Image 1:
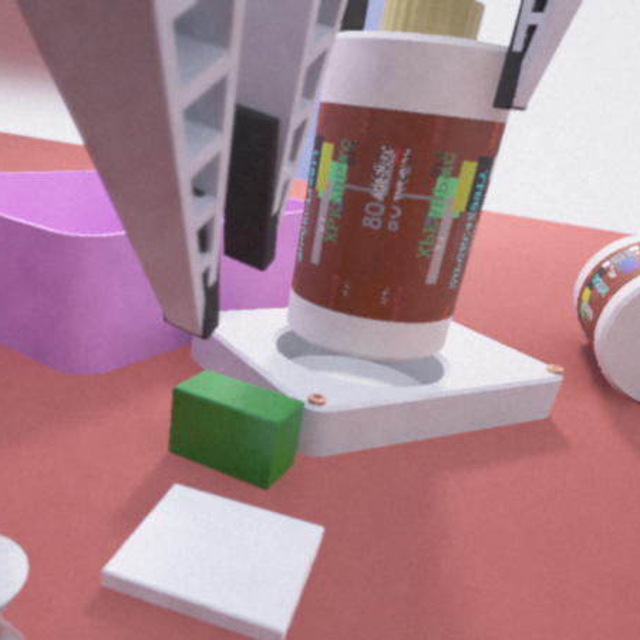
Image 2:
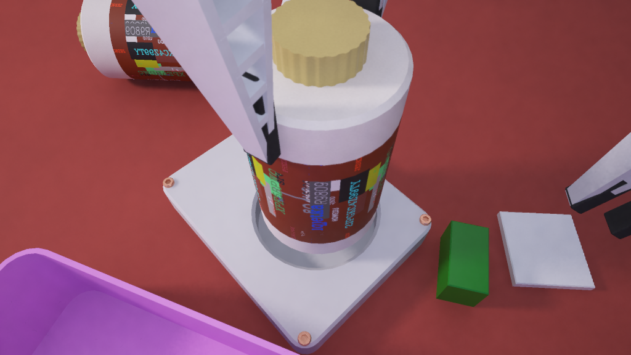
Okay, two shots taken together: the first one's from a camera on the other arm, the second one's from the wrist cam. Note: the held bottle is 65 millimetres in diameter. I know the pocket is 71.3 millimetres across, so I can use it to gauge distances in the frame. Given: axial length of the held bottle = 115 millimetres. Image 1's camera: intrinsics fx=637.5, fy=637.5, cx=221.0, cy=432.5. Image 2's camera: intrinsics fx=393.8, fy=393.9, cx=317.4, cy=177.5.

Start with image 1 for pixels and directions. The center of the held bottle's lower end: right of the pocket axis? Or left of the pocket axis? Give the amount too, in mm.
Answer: Left, 0.1 mm
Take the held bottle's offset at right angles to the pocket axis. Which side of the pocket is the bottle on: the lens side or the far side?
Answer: the lens side
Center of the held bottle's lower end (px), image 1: (363, 333)
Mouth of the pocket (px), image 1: (359, 350)
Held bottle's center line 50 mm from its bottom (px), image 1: (390, 207)
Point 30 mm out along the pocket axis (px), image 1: (375, 280)
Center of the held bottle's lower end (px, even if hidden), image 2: (318, 201)
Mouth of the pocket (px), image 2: (316, 207)
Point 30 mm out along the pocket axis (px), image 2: (315, 180)
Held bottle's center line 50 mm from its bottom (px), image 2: (319, 147)
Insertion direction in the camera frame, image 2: [0.00, 0.54, 0.84]
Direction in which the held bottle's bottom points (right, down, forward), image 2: [0.00, 0.54, 0.84]
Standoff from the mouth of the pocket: 8.1 mm
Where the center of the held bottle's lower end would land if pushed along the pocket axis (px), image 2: (318, 207)
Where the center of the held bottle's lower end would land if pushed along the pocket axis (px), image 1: (359, 351)
